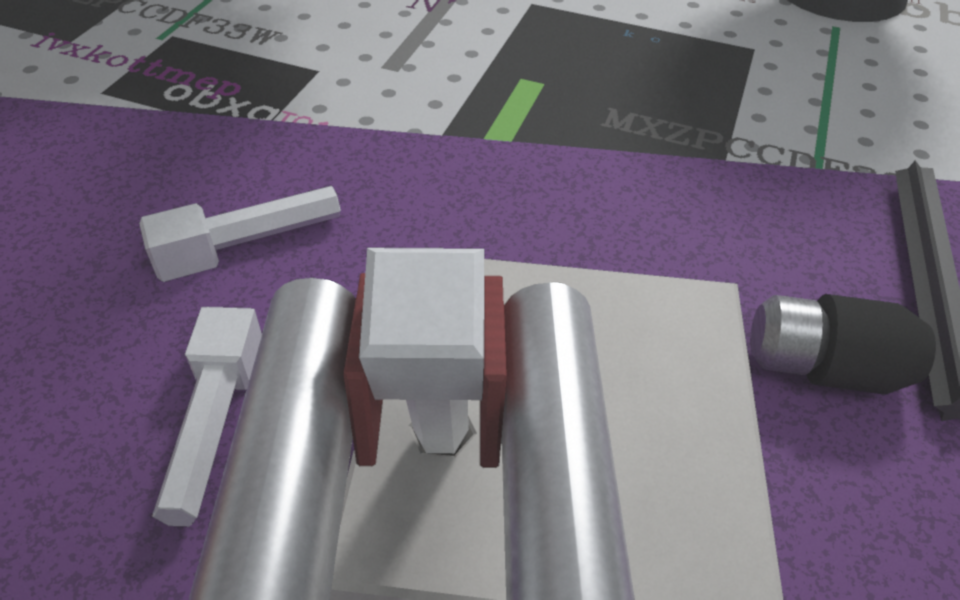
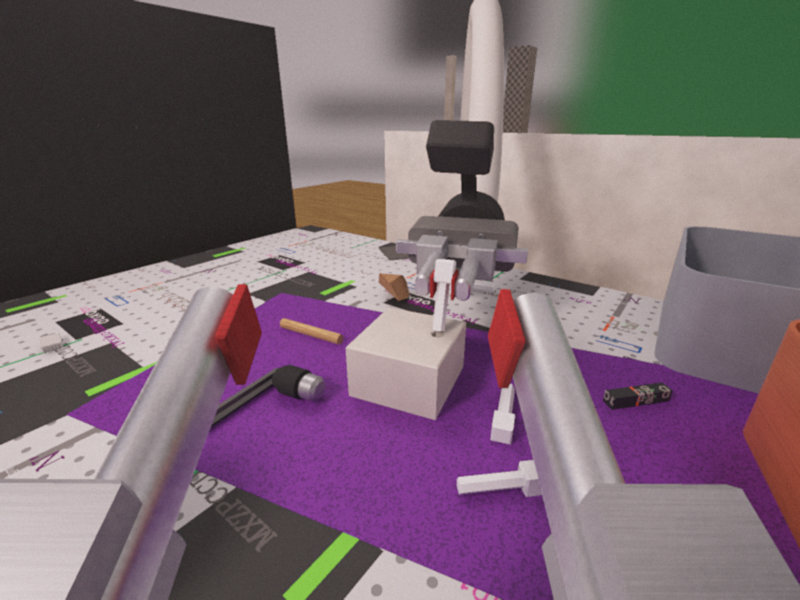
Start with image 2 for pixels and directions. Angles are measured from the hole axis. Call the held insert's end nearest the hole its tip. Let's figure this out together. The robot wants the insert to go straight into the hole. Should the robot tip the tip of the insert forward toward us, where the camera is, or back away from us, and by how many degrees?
Back away from us, 17 degrees.

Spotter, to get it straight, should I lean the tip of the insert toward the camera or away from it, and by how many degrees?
Away from the camera, 17°

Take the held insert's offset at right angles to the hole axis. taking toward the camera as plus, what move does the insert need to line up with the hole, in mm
+1.6 mm

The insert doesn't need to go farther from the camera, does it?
No, it doesn't.

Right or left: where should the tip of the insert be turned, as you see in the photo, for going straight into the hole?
right
